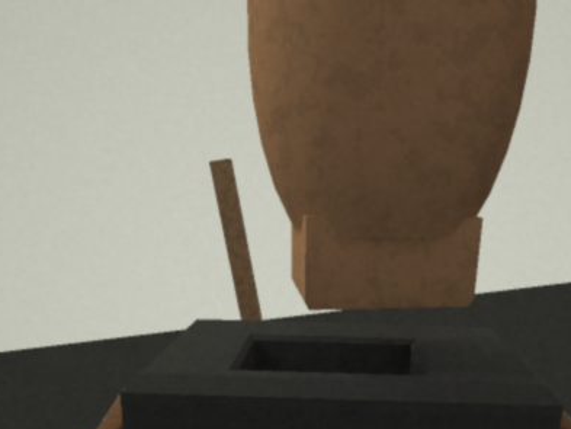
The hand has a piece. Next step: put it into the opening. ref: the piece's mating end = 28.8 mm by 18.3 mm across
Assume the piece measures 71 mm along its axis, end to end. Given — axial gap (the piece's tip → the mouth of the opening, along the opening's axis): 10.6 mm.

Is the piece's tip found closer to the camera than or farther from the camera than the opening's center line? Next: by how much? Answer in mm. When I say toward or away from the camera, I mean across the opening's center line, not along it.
Farther, 1.6 mm
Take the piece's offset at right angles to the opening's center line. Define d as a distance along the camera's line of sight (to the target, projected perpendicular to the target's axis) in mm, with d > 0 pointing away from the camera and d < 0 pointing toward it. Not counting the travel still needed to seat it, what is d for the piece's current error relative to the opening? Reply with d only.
1.6
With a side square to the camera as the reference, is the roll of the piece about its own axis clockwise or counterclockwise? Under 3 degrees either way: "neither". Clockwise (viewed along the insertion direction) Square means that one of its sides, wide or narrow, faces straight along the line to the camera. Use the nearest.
Counterclockwise
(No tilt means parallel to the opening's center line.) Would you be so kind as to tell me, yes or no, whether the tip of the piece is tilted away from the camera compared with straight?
Yes
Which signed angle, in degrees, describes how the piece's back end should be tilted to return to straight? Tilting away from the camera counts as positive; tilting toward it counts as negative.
+3°
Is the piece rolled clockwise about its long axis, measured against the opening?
No
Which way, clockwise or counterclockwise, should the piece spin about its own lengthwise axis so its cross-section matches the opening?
Clockwise
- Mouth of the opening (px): (331, 352)
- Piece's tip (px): (377, 295)
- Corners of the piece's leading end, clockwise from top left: (295, 285), (433, 282), (468, 306), (308, 310)
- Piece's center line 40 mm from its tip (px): (390, 47)
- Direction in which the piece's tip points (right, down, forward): [-0.03, 0.94, 0.33]
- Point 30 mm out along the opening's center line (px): (336, 181)
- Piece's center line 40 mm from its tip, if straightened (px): (388, 49)
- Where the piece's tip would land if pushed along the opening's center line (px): (374, 351)
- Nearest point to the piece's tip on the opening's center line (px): (333, 295)
